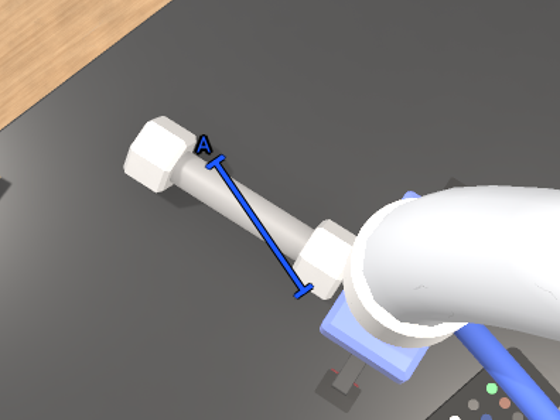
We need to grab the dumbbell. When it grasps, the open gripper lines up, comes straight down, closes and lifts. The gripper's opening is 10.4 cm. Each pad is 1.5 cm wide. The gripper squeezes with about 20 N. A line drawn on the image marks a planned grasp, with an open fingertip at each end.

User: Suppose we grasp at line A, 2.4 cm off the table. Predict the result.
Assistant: A finger hits the dumbbell on the way in.
